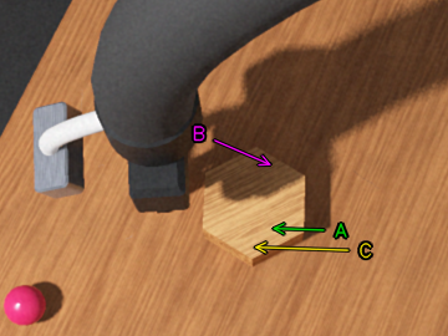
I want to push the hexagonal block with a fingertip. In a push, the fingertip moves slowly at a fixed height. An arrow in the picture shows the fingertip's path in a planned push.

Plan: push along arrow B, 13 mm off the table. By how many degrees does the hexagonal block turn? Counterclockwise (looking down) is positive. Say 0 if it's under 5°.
-27
